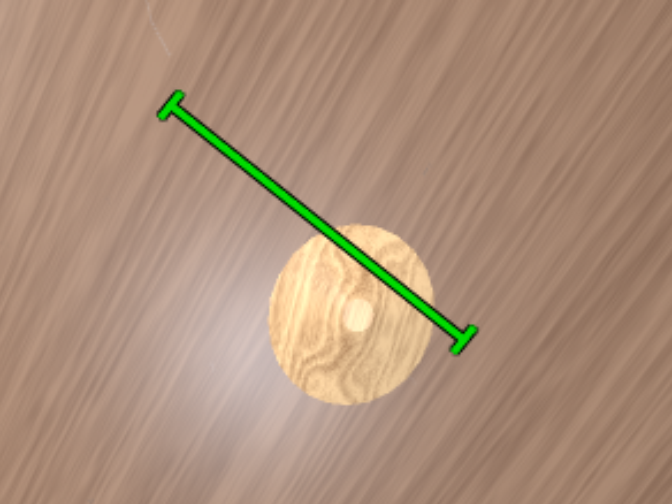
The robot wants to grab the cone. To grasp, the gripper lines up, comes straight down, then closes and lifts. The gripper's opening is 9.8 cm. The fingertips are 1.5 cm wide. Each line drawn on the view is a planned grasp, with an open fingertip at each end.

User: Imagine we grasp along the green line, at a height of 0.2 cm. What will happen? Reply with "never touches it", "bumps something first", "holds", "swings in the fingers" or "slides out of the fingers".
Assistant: slides out of the fingers
